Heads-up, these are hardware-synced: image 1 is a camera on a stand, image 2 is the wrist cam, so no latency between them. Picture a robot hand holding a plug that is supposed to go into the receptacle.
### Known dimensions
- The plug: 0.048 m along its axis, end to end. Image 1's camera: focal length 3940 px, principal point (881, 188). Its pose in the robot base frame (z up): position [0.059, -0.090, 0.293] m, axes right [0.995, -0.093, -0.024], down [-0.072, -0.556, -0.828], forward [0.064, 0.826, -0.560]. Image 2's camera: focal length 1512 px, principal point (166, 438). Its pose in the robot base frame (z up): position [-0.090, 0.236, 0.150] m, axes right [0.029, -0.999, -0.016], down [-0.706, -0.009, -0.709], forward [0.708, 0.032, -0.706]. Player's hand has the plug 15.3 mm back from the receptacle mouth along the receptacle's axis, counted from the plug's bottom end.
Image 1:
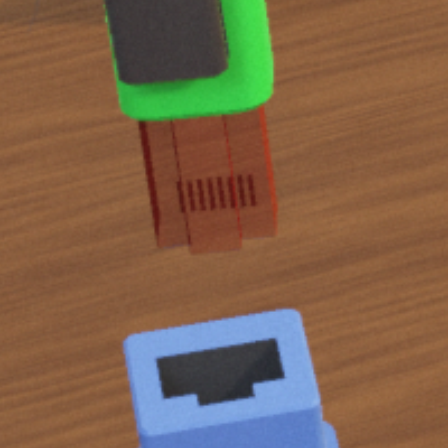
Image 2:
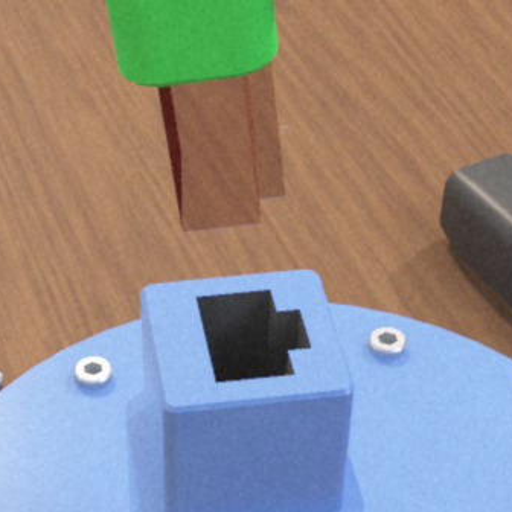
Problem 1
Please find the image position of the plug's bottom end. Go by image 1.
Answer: (218, 228)

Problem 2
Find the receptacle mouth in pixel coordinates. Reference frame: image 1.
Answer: (220, 368)

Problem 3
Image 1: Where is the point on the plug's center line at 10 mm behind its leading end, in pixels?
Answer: (205, 137)

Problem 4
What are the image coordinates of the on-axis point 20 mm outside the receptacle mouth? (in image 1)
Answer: (196, 204)

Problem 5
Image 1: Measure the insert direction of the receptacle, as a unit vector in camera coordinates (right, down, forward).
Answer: [0.02, 0.83, 0.56]

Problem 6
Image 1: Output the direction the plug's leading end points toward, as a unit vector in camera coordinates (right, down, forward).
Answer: [0.05, 0.89, 0.45]

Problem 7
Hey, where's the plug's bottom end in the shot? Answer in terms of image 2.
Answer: (220, 188)

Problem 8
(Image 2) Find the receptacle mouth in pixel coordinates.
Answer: (243, 334)

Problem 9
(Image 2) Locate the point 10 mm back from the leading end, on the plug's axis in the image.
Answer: (205, 88)

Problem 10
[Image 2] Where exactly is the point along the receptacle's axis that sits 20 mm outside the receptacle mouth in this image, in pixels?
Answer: (248, 152)

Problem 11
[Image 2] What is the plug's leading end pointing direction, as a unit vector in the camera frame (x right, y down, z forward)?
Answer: [0.14, 0.69, 0.71]

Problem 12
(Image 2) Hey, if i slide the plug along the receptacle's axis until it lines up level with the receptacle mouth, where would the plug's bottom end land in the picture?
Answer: (218, 323)

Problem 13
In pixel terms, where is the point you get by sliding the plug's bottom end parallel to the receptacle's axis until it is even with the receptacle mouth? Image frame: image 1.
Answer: (236, 353)

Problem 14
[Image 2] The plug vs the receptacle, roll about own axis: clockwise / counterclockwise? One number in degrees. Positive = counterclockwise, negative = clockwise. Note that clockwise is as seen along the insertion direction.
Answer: -8

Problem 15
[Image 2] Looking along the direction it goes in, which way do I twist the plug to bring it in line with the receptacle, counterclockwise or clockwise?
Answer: Twist it 8° counterclockwise.

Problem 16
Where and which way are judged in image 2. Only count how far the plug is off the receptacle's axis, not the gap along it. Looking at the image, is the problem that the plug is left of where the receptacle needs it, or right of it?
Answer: It's left of it.

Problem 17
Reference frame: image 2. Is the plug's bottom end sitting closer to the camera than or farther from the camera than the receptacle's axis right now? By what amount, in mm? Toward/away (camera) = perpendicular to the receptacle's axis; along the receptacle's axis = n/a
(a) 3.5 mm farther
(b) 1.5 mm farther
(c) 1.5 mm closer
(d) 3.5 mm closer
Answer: b

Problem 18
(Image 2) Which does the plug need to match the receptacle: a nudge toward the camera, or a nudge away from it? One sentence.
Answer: It needs a nudge toward the camera.

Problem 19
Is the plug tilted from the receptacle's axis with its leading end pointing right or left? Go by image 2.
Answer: right

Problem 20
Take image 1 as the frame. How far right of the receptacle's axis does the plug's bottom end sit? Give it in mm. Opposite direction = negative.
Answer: 1.8

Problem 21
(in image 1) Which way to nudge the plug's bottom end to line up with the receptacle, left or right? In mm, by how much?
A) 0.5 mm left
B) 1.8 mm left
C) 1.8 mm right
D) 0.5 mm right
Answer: B
